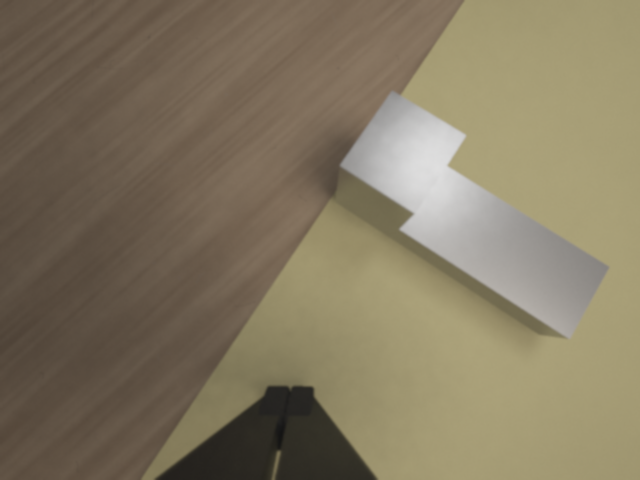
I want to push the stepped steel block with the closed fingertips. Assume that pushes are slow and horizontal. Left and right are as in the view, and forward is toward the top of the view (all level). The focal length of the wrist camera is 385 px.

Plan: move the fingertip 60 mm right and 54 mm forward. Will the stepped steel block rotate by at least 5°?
Yes

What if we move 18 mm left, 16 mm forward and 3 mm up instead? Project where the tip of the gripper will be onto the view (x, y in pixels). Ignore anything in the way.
[233, 347]
